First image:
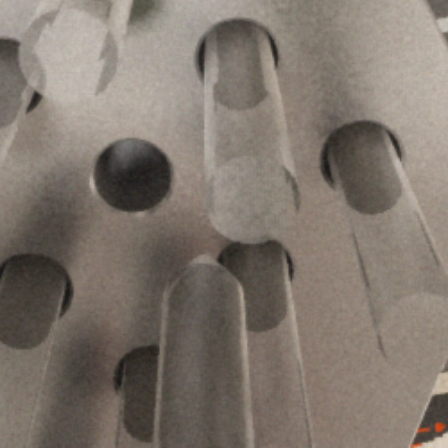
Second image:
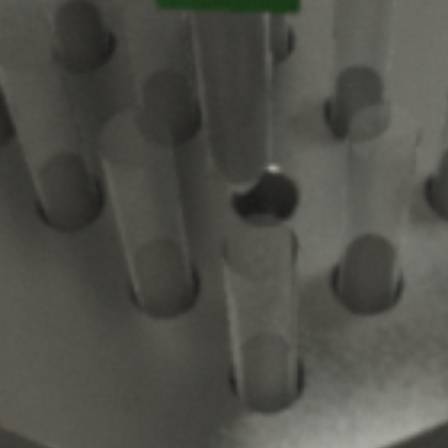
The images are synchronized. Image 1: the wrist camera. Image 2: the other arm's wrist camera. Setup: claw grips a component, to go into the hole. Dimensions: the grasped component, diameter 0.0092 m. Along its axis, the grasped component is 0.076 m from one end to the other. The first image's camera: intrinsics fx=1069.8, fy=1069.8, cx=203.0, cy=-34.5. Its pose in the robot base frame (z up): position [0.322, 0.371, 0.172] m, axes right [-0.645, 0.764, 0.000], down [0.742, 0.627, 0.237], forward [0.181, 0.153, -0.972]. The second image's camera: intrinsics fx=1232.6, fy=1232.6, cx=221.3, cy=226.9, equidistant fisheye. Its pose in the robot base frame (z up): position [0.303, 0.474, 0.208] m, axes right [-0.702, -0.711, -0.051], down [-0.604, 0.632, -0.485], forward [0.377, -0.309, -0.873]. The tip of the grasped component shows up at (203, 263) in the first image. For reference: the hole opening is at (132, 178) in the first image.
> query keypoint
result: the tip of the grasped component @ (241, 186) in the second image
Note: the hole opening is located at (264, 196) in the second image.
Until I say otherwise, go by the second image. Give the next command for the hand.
Move the component 3 mm to the right and 9 mm further from the camera. Then push it straight in.

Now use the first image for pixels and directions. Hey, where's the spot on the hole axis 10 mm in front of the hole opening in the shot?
(127, 211)

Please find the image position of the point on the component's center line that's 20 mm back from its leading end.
(203, 362)

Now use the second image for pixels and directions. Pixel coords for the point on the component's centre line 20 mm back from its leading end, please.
(236, 108)

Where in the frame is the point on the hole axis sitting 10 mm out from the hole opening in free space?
(263, 163)

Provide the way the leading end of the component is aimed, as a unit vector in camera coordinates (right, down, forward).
[0.05, 0.48, 0.87]

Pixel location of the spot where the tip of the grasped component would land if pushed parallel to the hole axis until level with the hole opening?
(246, 248)

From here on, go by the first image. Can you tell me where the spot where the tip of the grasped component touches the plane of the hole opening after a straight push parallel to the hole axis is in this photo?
(203, 192)
